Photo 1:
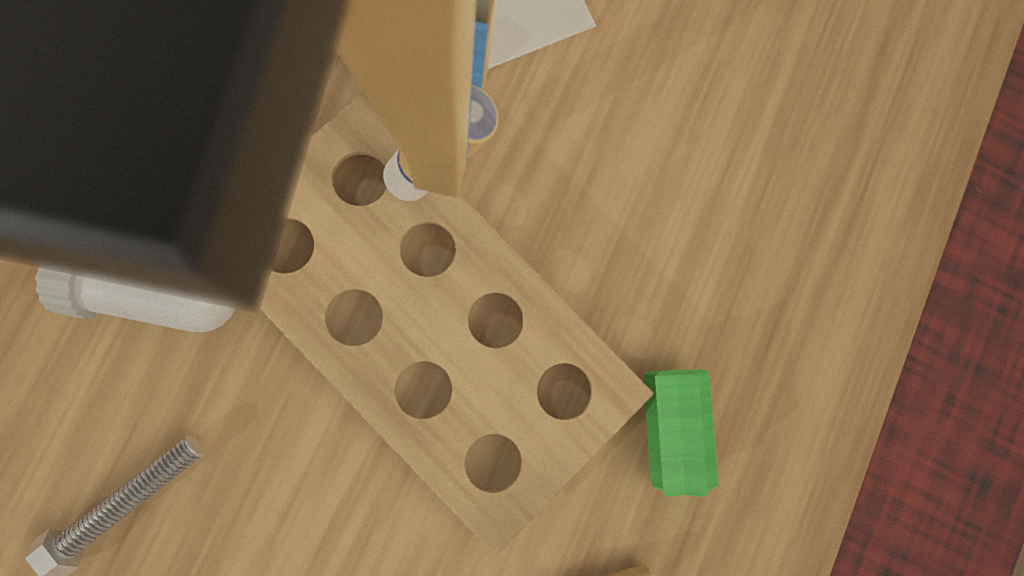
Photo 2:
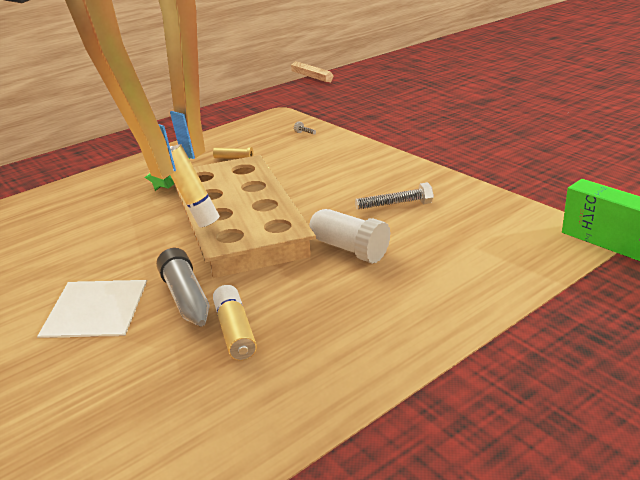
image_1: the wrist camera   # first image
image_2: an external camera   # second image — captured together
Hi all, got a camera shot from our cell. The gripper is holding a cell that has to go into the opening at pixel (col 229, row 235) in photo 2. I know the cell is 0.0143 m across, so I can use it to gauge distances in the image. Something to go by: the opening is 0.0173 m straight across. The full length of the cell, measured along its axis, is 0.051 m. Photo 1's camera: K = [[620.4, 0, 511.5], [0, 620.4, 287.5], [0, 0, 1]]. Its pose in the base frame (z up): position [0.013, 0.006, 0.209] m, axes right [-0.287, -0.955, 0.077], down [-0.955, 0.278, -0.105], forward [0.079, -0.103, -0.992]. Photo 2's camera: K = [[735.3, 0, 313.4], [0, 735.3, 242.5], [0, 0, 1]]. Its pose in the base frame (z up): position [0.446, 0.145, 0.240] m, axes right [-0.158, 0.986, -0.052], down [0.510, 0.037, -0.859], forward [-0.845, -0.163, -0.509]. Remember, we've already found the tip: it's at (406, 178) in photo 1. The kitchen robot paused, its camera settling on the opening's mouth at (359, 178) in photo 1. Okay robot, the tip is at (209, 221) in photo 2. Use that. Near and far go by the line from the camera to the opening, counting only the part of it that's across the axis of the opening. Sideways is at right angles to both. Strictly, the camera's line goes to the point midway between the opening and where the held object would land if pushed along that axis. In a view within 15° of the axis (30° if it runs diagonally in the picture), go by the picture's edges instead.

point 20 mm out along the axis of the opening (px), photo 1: (347, 158)
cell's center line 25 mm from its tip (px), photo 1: (434, 149)
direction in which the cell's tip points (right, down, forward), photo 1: [-0.45, 0.15, 0.88]
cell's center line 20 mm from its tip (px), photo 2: (194, 193)
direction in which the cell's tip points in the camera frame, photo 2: [0.41, 0.84, 0.36]
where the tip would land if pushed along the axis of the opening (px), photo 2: (210, 230)
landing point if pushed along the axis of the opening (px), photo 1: (408, 184)
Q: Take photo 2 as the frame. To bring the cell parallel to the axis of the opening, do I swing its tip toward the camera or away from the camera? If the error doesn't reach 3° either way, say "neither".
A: away
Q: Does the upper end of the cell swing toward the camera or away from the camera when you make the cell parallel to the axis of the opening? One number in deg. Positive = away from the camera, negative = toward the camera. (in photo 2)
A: -10.9
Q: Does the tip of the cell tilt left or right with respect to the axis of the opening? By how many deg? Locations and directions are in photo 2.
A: 19.6° right
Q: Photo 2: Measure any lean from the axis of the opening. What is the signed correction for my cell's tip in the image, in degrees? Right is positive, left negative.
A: -19.6°
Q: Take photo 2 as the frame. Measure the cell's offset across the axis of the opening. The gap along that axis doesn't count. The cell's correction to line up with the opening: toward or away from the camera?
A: Toward
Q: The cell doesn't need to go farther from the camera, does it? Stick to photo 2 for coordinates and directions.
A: No, it doesn't.
